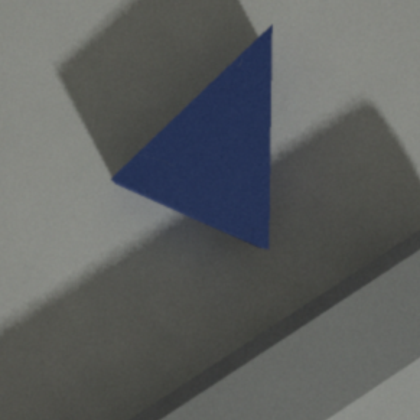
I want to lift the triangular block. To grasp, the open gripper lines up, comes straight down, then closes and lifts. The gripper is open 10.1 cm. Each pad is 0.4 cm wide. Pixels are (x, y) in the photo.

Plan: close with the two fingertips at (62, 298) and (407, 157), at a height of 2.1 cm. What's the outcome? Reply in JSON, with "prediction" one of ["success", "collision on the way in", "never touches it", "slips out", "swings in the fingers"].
{"prediction": "never touches it"}
